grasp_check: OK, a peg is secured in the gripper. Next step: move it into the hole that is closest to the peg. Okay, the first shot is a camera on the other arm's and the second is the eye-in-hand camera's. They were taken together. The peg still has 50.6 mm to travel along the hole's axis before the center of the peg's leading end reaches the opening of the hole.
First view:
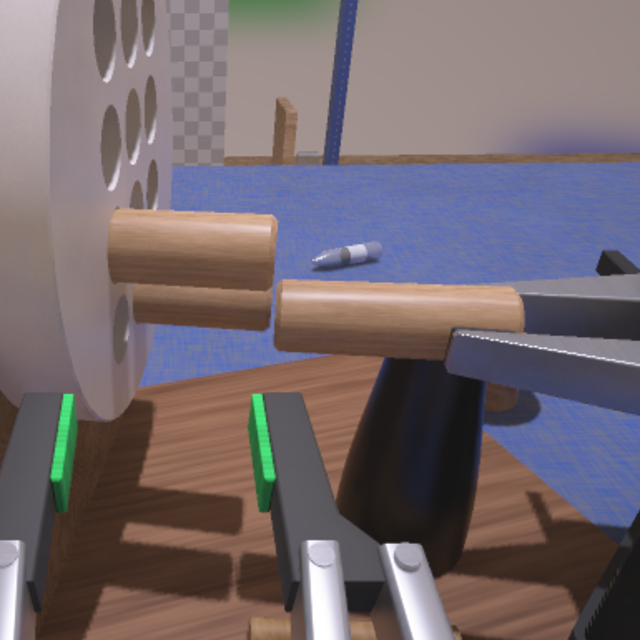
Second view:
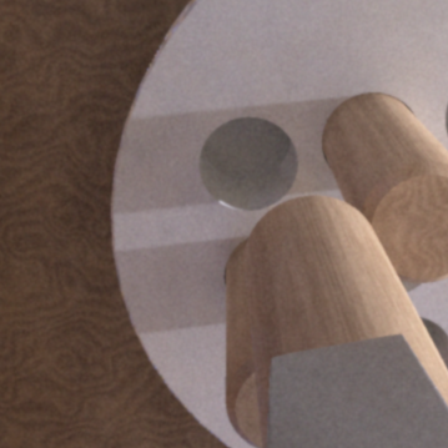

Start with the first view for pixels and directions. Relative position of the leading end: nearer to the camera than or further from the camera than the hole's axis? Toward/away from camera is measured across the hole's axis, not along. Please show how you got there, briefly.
The first view: leading end at (275, 315), hole at (121, 329)
The second view: leading end at (310, 254), hole at (248, 164)
Let g be the gap along the axis, d the offset away from the first view's camera, and s the offset downward in the first view
s ≈ -8.1 mm
In the first view it looks 48.3 mm out along the axis: 0.97 g + 0.22 d = 48.3
In the second view it looks 16.1 mm out along the axis: 0.34 g + 0.88 d - 0.34 s = 16.1
Solving: g = 50.8 mm, d = -4.5 mm
=> nearer

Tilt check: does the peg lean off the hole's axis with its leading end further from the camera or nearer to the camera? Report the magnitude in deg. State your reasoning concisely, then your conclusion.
If it were straight, the peg would be seen about 90° from end-on
It's seen about 90° from end-on
Its rear end leans 90 - 90 = 0°
=> 0°

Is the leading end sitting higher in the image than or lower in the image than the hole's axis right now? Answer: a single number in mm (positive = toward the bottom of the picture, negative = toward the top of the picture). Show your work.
Leading end at (275, 315), hole at (121, 329)
Gap along the axis ≈ 50.6 mm
Pushed straight in, it lands at (120, 305)
Its miss has a component of 24.3 px toward the top of the picture
Scale that way ≈ 3.0 px/mm
Offset = 24.3 / 3.0 = 8.1 mm
=> -8.1
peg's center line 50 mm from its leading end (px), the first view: (441, 322)
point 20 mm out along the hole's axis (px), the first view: (180, 333)
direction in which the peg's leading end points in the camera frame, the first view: [-0.98, -0.06, 0.17]
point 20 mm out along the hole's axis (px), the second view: (251, 196)
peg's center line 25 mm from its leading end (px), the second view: (335, 337)
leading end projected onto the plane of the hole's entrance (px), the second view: (286, 157)
